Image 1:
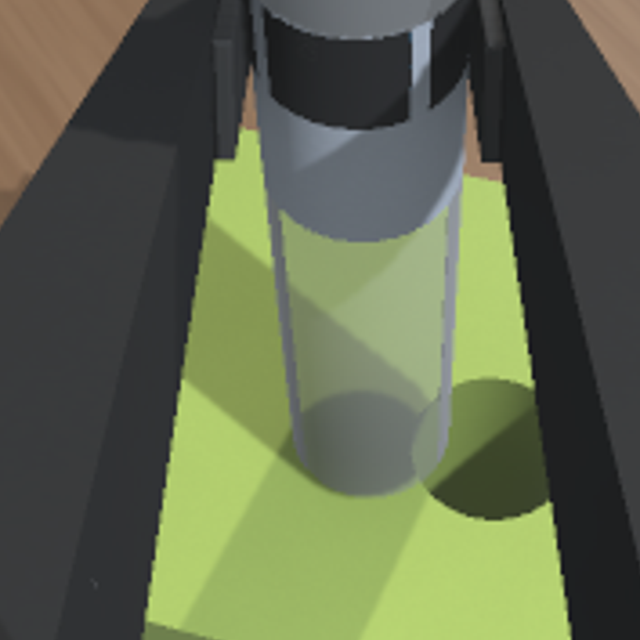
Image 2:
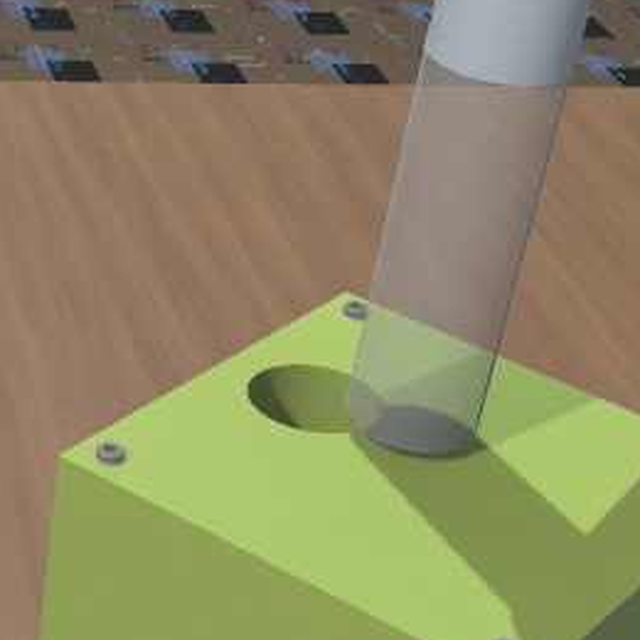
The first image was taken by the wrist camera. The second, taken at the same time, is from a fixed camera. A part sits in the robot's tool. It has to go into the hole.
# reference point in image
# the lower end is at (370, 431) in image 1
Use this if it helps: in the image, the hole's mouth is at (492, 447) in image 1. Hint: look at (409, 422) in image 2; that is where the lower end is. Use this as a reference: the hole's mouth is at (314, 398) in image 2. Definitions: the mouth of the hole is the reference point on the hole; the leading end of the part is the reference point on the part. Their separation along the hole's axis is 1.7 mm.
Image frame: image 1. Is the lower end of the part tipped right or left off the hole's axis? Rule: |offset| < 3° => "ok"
ok
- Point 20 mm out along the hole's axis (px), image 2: (334, 287)
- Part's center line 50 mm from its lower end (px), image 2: (481, 128)
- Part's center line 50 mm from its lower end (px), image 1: (364, 219)
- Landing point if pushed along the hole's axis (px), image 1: (370, 437)
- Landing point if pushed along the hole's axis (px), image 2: (407, 431)
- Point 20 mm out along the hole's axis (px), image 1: (503, 376)
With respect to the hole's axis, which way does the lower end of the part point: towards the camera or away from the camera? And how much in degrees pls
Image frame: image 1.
0°
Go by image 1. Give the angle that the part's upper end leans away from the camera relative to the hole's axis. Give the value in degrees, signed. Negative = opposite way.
0
